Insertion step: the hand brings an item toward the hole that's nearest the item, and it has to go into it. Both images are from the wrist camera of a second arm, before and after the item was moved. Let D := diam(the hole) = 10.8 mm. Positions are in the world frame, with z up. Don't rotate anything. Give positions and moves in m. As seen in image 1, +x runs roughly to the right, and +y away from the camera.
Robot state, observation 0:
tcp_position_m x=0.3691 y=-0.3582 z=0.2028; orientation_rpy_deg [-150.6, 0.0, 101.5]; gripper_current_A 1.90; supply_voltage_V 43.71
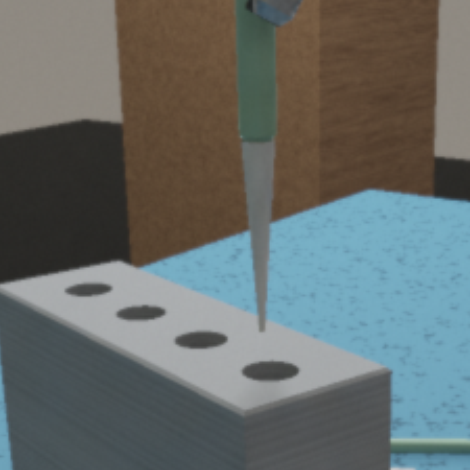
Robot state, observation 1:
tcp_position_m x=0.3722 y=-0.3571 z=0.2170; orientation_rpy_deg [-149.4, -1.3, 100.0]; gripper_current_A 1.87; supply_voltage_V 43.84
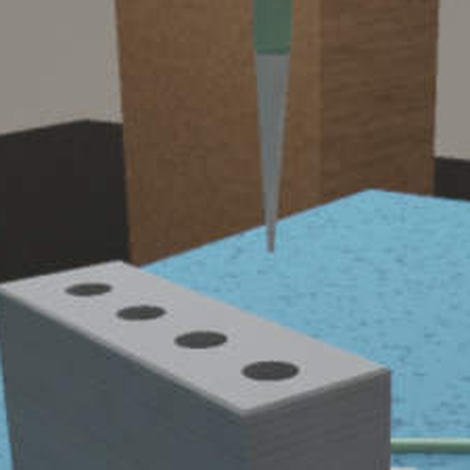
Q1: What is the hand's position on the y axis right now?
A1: -0.3571 m
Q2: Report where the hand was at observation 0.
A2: x=0.3691 y=-0.3582 z=0.2028
